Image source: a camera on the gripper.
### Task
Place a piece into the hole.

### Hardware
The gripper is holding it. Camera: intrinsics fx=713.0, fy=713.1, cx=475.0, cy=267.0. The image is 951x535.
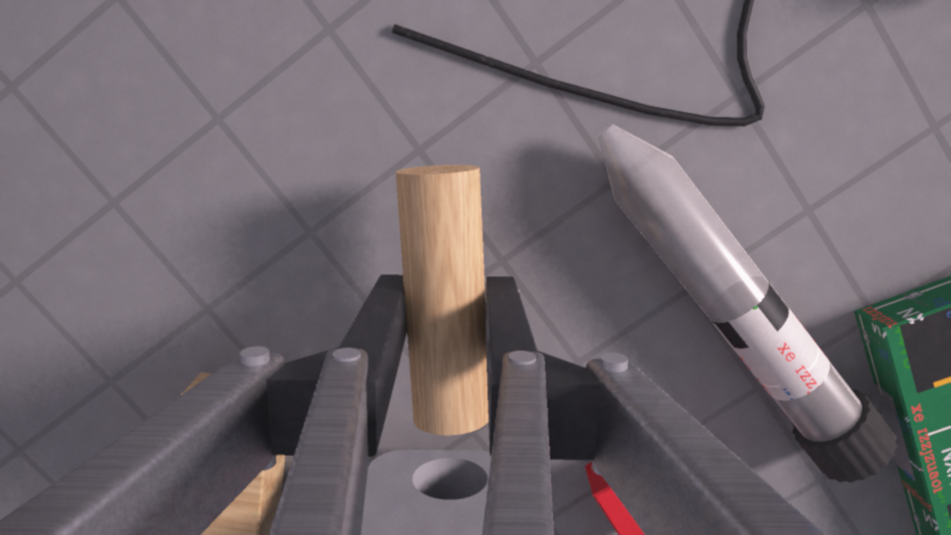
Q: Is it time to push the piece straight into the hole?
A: No. Tilt the piece's tail end 3.6° to the right and 2.1° toward the viewer, pivoting on its tip. Shift the piece 0.0036 m away from the viewer. Then guide it straight in.
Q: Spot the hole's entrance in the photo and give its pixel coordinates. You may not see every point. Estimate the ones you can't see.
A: (450, 477)
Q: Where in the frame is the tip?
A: (451, 417)
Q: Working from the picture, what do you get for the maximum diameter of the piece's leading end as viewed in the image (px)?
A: 77
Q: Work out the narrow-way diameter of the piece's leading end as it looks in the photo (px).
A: 34
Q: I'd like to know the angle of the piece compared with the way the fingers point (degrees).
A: 92.8
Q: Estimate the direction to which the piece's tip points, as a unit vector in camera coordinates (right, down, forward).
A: [0.05, 0.97, 0.24]
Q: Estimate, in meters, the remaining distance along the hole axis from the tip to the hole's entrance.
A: 0.0188 m
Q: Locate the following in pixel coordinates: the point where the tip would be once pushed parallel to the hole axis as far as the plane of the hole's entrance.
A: (451, 486)
